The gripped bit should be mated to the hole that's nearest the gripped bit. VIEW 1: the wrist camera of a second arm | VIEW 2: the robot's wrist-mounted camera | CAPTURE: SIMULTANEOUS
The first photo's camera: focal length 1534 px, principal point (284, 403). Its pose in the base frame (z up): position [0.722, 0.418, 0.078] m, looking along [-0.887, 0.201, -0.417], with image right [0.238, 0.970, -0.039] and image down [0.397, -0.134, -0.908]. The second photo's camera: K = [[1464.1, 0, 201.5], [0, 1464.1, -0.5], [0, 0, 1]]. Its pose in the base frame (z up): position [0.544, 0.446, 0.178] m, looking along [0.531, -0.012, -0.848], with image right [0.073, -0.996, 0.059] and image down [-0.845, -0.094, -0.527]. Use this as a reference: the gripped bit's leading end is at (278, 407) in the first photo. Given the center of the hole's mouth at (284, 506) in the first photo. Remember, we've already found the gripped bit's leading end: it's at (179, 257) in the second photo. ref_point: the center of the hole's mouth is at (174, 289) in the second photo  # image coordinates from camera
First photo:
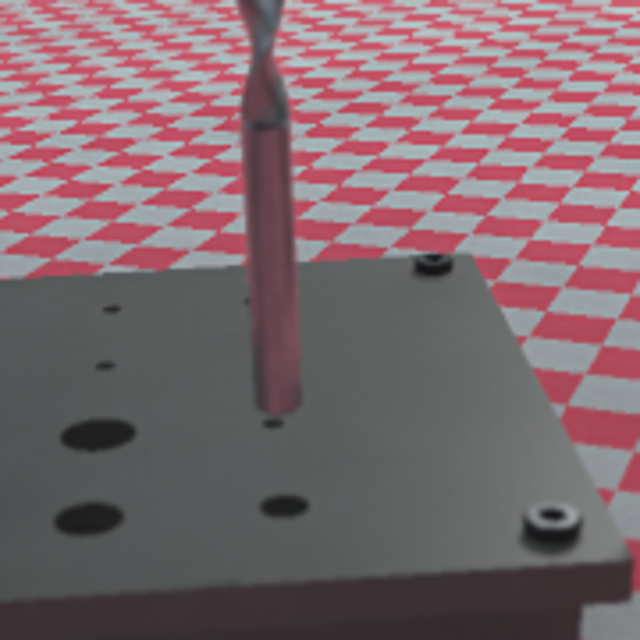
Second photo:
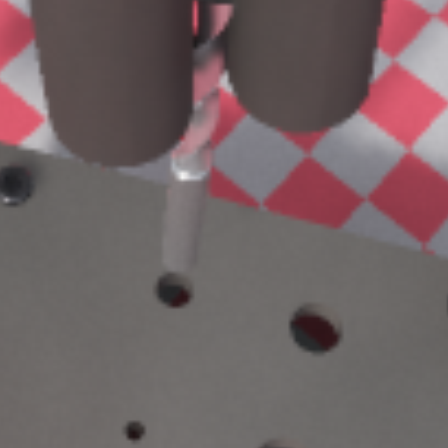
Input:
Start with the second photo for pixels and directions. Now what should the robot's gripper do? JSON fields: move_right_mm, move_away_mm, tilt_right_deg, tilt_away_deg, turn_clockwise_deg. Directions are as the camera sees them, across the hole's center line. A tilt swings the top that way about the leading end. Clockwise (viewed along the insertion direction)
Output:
{"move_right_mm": -0.1, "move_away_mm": -0.1, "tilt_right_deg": 0, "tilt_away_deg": 0, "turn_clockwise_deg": 0}
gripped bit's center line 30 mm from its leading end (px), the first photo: (262, 55)
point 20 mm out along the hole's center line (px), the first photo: (274, 293)
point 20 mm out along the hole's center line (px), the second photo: (182, 221)
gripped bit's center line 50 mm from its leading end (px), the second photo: (207, 28)
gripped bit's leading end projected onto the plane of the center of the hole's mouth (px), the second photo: (175, 288)
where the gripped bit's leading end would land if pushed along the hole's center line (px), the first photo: (282, 507)
